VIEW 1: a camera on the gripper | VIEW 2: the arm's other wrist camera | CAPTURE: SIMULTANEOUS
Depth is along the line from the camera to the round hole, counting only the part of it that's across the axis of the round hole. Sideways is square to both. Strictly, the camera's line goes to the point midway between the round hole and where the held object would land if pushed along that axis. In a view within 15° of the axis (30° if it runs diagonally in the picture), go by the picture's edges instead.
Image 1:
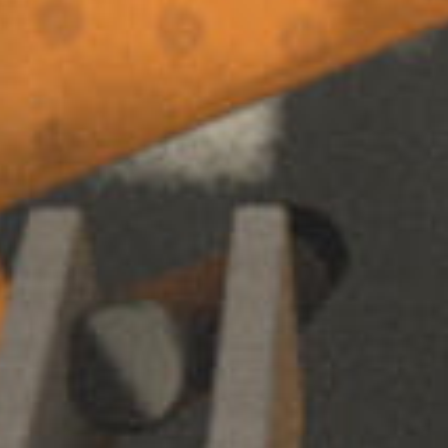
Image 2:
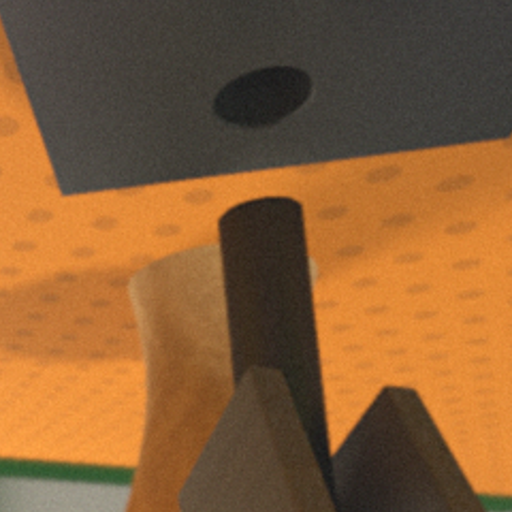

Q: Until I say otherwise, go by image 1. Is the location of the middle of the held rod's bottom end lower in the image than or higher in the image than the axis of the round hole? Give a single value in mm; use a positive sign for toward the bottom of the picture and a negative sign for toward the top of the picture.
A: -1
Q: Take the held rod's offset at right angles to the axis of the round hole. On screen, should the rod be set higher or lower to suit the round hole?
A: lower
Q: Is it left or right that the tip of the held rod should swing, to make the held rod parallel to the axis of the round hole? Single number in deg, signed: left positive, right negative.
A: +6
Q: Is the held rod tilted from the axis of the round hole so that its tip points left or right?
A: Right
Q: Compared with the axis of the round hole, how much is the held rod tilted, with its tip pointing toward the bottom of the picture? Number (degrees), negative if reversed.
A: +6
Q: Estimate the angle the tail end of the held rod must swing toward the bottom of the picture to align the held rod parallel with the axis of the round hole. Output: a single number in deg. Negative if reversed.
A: +6
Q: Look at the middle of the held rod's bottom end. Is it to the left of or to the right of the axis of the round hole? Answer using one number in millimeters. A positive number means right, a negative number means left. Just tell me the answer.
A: +1
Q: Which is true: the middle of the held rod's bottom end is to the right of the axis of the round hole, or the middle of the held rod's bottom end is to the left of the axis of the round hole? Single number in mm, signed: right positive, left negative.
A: +1
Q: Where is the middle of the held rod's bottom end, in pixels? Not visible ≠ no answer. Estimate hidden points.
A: (281,282)
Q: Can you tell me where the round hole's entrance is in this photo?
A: (295,259)
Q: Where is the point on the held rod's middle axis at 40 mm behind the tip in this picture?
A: (127,365)
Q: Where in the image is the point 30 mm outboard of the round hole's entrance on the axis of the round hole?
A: (242,340)
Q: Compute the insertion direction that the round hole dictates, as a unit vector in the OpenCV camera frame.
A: [0.10, -0.21, 0.97]
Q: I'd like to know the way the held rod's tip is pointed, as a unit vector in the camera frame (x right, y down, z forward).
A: [0.20, -0.10, 0.98]
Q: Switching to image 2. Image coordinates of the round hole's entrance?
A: (262,99)
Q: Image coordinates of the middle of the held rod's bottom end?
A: (258,210)
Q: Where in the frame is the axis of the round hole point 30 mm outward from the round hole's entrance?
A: (277,334)
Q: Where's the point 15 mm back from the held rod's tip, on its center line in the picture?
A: (272,335)
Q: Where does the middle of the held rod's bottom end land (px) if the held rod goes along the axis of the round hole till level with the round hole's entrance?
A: (252,104)
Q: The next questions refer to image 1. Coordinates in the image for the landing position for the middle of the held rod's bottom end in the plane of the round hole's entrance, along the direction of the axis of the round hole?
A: (302,249)
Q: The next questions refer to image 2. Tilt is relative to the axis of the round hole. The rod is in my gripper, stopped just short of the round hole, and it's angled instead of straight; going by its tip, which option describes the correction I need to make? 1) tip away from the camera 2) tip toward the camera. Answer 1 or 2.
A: 1
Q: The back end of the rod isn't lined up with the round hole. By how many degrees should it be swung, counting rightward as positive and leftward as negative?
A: -2°
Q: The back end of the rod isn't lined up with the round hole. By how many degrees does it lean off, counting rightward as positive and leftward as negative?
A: +2°
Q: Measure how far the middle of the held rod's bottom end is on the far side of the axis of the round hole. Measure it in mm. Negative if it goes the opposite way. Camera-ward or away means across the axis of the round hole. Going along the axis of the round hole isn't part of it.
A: +1
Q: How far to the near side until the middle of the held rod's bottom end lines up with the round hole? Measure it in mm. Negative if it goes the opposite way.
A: +1
